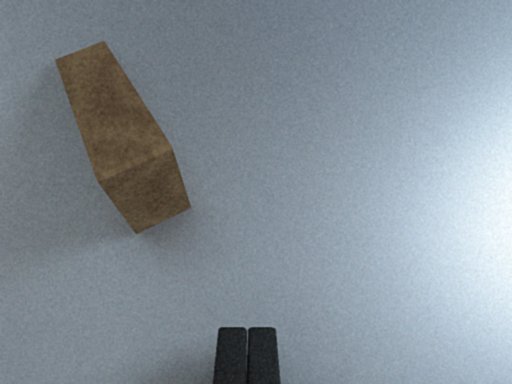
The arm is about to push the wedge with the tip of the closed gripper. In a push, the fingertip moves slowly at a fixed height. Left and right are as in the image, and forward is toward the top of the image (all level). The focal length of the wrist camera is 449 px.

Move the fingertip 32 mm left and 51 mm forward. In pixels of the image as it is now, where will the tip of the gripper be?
(161, 204)

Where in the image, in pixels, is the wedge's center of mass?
(121, 135)

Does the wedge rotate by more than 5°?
No

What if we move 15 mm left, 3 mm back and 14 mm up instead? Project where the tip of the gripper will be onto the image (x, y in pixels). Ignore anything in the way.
(197, 356)

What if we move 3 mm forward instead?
(247, 339)
